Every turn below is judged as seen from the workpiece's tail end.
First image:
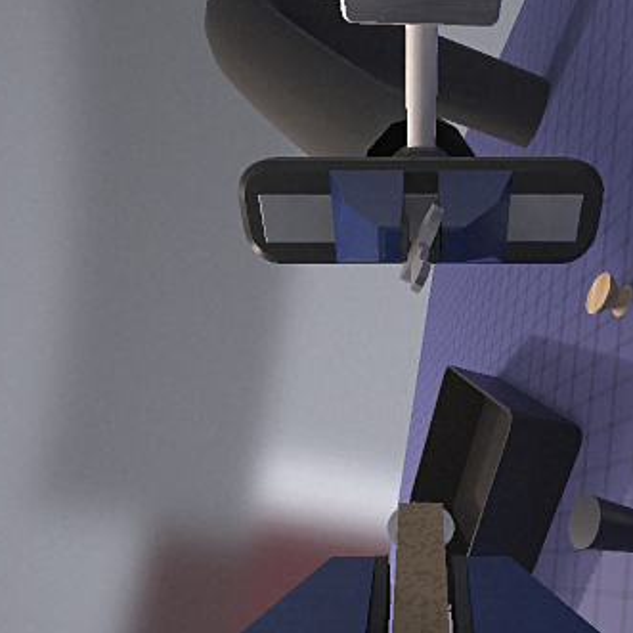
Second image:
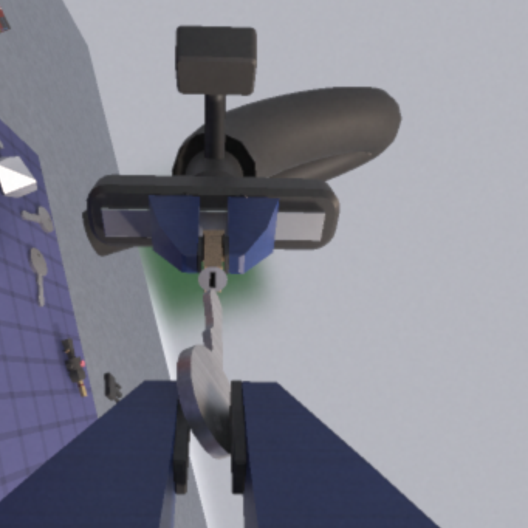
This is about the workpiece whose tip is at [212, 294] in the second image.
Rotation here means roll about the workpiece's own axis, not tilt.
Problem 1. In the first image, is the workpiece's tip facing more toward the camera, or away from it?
Toward

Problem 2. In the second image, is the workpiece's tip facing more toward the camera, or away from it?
Away

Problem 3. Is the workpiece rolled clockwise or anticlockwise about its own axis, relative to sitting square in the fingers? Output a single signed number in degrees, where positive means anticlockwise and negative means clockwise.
28

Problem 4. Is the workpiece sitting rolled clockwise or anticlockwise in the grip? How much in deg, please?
Anticlockwise, 28°
